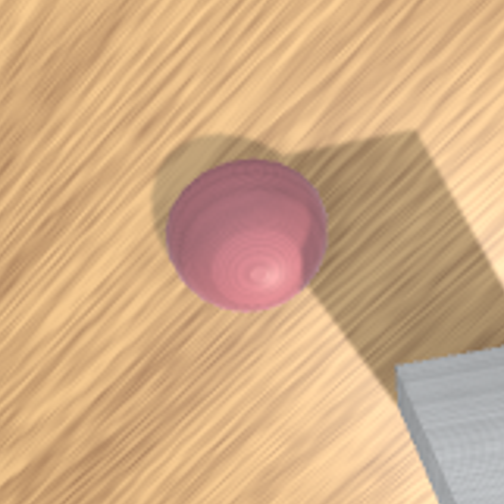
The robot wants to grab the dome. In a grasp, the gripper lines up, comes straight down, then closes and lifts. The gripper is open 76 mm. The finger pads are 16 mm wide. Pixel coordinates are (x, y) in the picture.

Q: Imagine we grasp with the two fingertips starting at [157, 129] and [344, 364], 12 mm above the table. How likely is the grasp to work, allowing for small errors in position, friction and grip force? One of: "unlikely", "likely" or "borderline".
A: unlikely
